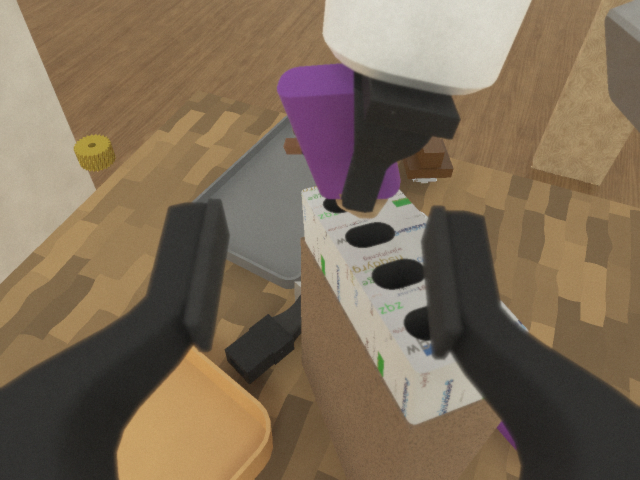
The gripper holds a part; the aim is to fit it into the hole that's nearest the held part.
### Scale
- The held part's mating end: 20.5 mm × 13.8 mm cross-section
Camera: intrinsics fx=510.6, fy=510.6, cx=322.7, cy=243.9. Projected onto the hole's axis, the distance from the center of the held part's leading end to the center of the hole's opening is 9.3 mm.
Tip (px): (367, 212)
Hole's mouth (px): (370, 234)
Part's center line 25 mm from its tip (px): (354, 171)
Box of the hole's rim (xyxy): [345, 222, 395, 248]
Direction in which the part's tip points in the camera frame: [0.25, 0.52, 0.82]
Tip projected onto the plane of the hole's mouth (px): (366, 230)

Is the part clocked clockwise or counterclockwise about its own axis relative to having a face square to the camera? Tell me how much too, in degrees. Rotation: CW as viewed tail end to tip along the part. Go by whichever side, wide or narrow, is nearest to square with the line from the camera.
22° clockwise

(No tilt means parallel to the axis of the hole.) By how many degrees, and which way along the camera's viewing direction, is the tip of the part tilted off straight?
18° away from the camera

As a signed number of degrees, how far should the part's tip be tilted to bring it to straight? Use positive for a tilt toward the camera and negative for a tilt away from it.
+18°

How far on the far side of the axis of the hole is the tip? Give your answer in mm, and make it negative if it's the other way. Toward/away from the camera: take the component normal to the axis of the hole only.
2.6

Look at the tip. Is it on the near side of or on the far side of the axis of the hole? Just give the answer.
Far side

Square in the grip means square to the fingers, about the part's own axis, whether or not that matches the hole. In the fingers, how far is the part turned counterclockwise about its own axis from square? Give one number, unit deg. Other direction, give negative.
-14

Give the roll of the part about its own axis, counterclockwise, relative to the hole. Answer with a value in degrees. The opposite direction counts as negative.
-34

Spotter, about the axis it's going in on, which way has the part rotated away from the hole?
Clockwise
